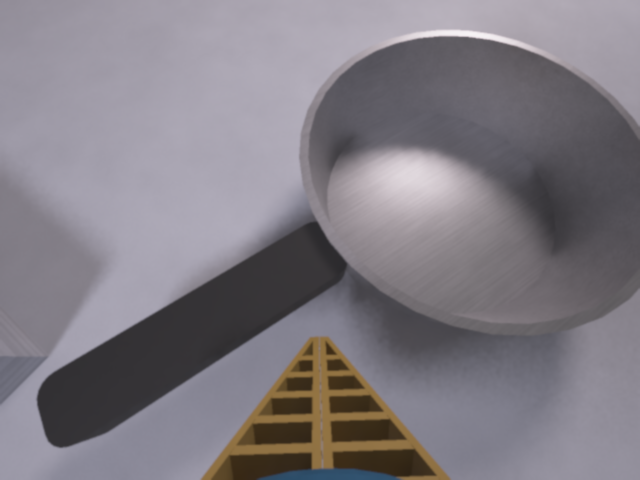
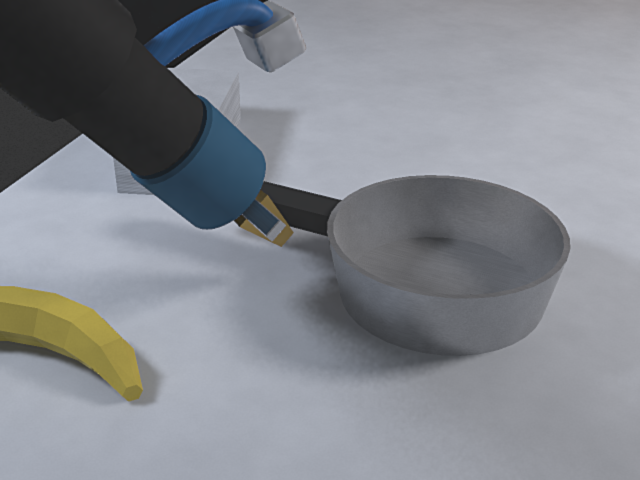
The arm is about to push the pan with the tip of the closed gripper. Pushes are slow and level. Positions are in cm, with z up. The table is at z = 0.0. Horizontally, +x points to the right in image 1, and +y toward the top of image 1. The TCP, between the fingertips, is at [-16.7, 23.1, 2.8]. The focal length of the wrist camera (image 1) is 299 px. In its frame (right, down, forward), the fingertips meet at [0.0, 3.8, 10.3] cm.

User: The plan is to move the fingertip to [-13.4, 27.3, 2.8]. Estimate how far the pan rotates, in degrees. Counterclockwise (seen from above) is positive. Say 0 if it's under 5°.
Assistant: 0
